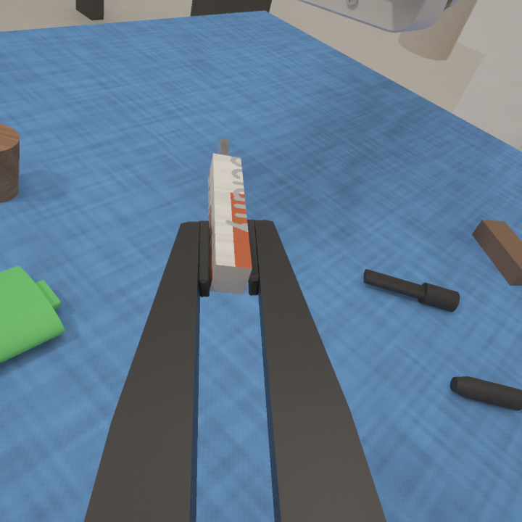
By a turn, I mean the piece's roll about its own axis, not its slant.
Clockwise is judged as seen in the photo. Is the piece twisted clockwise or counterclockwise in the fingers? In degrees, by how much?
clockwise, 12.0°
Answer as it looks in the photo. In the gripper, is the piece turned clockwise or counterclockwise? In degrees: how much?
clockwise, 12.0°
